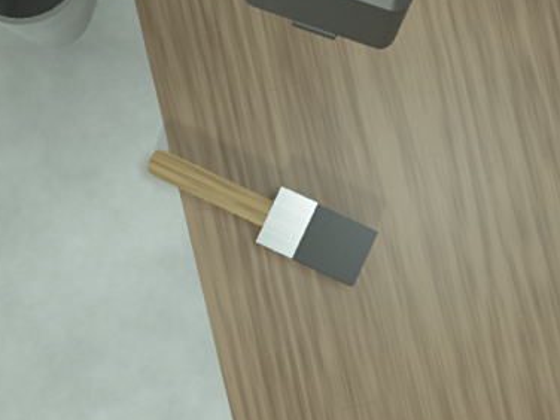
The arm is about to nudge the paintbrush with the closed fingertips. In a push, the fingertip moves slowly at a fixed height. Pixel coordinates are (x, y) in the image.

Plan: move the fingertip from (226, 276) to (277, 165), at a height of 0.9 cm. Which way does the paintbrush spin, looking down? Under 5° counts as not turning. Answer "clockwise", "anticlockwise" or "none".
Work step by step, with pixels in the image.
In the image, it goes mostly up.
The center of mass is at (273, 217).
The push's line passes left of the center of mass.
Pushing up, left of the center of mass, turns it clockwise.
Answer: clockwise
